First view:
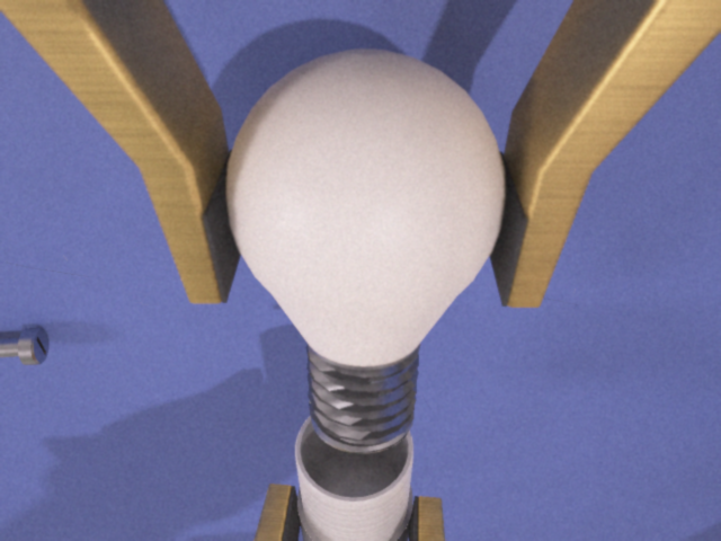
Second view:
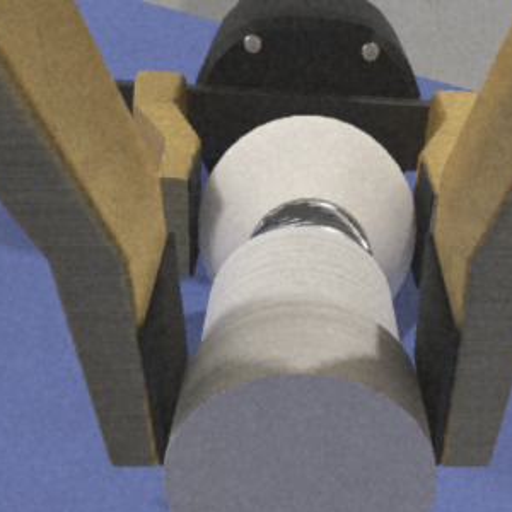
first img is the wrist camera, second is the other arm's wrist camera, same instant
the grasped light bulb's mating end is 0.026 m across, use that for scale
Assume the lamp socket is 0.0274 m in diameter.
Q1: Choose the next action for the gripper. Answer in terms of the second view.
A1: Swing the grasped light bulb's tail end 12° to the near side, pivoting on its leading end. Shift the grasped light bulb 1.7 mm left and 2.3 mm to the near side. Then slide it straight in.
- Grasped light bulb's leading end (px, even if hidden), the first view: (361, 415)
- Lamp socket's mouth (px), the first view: (354, 445)
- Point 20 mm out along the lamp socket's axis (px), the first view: (353, 397)
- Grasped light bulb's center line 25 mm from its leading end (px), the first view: (363, 332)
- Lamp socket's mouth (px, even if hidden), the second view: (300, 311)
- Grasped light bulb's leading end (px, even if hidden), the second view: (310, 297)
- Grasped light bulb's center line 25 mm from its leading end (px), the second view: (308, 263)
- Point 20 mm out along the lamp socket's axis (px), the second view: (300, 259)
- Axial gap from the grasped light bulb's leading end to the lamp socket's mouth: 9.5 mm
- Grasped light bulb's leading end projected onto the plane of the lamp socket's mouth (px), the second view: (310, 323)
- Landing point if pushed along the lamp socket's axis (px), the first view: (361, 437)
